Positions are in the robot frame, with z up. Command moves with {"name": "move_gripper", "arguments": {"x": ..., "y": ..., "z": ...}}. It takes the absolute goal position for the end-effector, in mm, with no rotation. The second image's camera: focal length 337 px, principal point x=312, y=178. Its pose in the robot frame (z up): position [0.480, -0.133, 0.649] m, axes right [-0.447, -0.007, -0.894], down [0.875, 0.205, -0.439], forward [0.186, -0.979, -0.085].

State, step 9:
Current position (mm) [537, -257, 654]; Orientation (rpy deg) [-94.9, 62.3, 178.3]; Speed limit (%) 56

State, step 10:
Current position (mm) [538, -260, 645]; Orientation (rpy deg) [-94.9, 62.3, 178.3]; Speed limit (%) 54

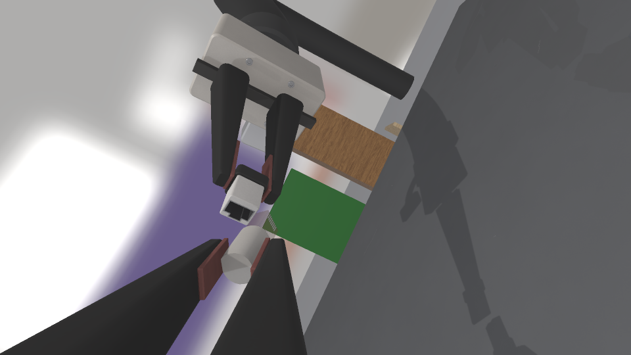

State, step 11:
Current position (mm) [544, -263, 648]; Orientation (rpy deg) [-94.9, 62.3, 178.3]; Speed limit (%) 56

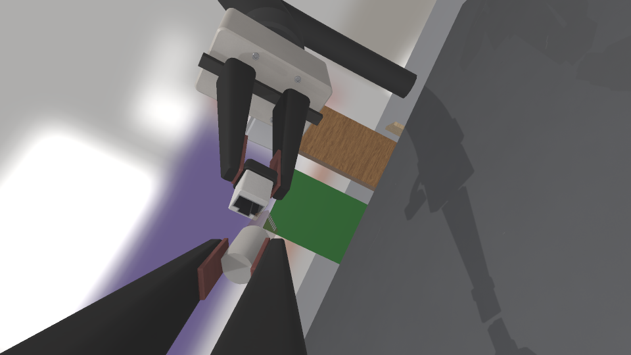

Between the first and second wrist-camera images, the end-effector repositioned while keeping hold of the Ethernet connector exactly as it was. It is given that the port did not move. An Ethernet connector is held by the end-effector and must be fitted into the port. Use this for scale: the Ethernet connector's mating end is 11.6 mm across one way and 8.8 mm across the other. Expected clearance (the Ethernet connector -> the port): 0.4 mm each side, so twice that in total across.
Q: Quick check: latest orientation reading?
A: [-94.9, 62.3, 178.3]

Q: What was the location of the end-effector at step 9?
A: [537, -257, 654]

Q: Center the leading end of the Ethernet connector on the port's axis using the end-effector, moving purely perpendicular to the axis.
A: {"name": "move_gripper", "arguments": {"x": 543, "y": -261, "z": 659}}
